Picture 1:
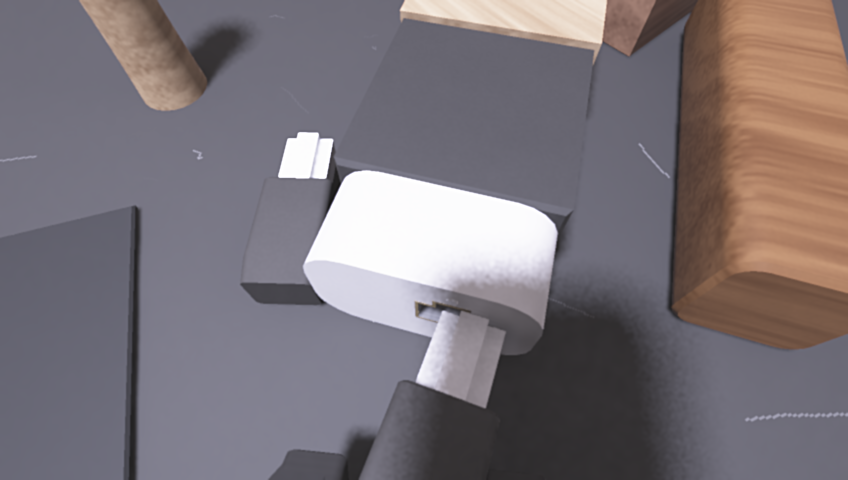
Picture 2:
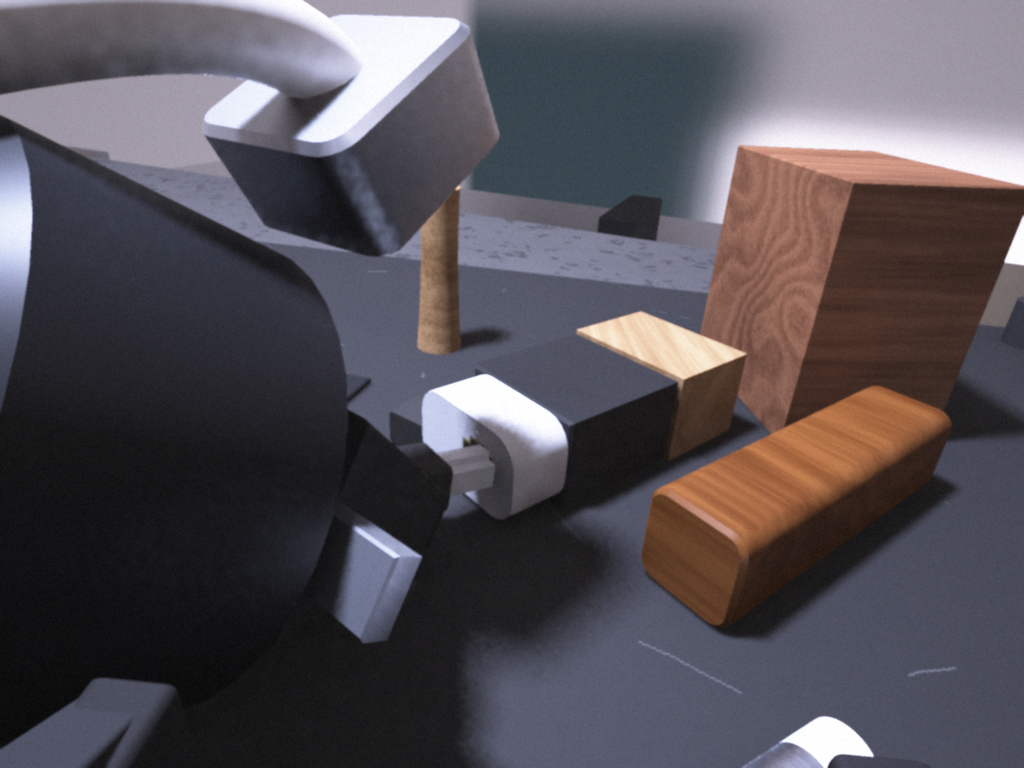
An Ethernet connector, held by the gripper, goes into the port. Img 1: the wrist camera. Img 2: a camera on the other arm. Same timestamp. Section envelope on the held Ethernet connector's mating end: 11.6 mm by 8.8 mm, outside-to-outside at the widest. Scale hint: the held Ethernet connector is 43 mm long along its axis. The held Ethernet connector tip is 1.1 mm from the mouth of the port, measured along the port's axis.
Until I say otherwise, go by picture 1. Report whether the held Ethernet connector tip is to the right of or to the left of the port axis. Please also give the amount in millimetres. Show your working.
Tip at (472, 328), port at (449, 318)
Gap along the axis ≈ 1.1 mm
Pushed straight in, it lands at (473, 322)
Its miss has a component of 23.9 px right
Scale that way ≈ 5.41 px/mm
Offset = 23.9 / 5.41 = 4.4 mm
Answer: 4.4 mm right
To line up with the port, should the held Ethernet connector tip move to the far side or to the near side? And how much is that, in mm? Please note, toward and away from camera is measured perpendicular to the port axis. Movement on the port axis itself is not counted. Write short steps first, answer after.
Picture 1: tip at (472, 328), port at (449, 318)
Picture 2: tip at (482, 466), port at (476, 460)
Let g be the gap along the axis, d the offset away from picture 1's camera, and s the offset to the right in picture 1
s ≈ 4.4 mm
In picture 1 it looks 0.6 mm out along the axis: 0.94 g + 0.33 d - 0.01 s = 0.6
In picture 2 it looks 2.2 mm across the axis (down is positive): 0.75 d + 0.66 s = 2.2
Solving: g = 1.0 mm, d = -0.9 mm
Answer: 0.9 mm to the far side
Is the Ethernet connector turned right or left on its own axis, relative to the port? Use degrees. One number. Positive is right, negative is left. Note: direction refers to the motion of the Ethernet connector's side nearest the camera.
-1
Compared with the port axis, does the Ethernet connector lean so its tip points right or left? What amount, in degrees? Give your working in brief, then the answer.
Tip at (472, 328)
20 mm back along its center line: (436, 438)
If it were straight, that would be at (445, 444)
The difference has a component of 9.6 px left
At about 6.39 px/mm, that's 9.6 / 6.39 = 1.5 mm
Its rear end leans asin(1.5 / 20) = 4° that way, so its tip points right
Answer: 4° right
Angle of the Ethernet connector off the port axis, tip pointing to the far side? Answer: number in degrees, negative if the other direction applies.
8
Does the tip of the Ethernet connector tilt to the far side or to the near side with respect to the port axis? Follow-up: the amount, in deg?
8° to the far side
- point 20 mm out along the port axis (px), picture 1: (420, 429)
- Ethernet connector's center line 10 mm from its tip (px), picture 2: (452, 472)
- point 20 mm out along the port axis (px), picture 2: (416, 484)
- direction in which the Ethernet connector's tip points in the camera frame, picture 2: [0.80, -0.09, 0.59]
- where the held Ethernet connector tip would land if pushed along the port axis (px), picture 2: (485, 464)
